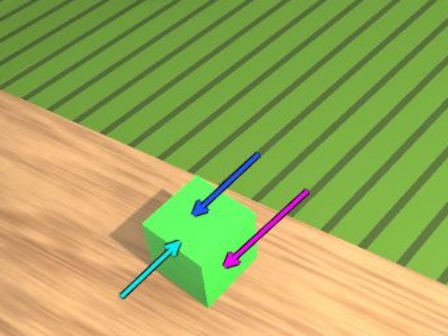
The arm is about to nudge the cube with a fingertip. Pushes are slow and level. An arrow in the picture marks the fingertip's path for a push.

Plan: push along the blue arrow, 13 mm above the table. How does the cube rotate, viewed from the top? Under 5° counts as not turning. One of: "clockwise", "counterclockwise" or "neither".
counterclockwise
